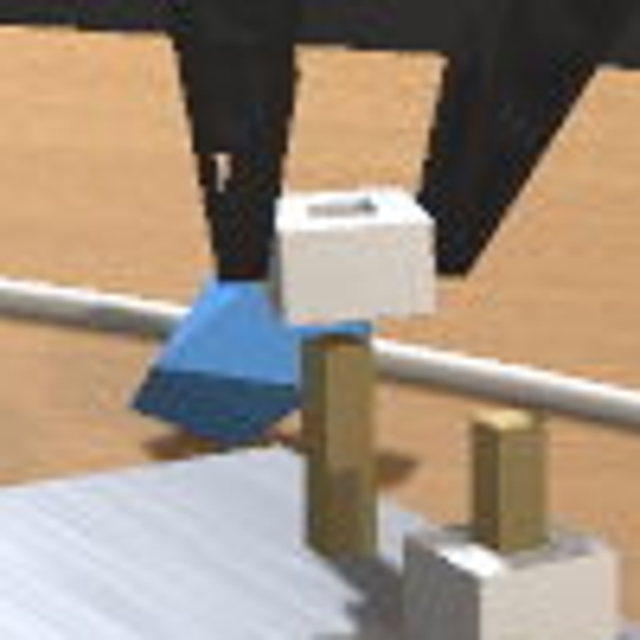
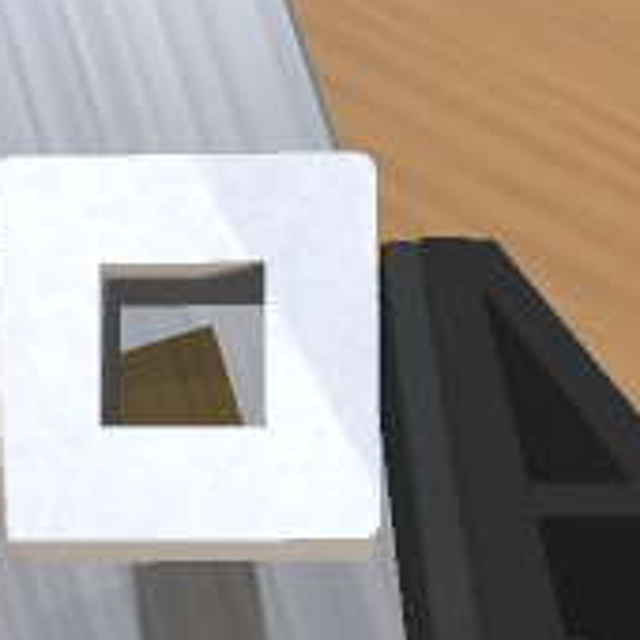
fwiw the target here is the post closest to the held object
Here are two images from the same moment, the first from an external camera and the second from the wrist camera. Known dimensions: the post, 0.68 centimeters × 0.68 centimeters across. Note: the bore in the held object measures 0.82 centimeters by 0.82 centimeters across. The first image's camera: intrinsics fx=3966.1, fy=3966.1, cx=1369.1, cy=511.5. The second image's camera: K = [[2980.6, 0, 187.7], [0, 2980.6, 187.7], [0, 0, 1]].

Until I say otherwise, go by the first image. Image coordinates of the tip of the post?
(336, 339)
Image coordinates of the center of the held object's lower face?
(346, 303)
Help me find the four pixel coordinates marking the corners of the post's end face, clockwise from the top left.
(299, 337), (347, 330), (373, 342), (325, 348)
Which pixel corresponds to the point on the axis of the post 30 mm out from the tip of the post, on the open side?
(332, 110)
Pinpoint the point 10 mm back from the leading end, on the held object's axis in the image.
(342, 227)
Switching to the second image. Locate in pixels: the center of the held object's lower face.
(196, 381)
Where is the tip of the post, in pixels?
(171, 400)
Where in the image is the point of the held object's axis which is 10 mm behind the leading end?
(185, 352)
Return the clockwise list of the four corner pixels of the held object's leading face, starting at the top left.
(19, 207), (374, 203), (379, 561), (15, 563)
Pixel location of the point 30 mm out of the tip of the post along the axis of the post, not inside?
(158, 306)
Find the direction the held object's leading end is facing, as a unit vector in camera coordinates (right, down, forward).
[0.06, 0.21, 0.98]
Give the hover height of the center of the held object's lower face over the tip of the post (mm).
4.6
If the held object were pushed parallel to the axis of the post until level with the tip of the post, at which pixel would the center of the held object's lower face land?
(197, 393)
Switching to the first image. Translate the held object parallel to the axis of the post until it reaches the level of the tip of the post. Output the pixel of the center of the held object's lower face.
(347, 338)
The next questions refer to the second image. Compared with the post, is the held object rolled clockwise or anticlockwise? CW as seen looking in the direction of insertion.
Clockwise
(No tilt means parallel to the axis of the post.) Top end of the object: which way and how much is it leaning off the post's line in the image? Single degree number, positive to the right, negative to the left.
-2.5°
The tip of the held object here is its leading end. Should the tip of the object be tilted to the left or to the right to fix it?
The tip should be tilted to the left.
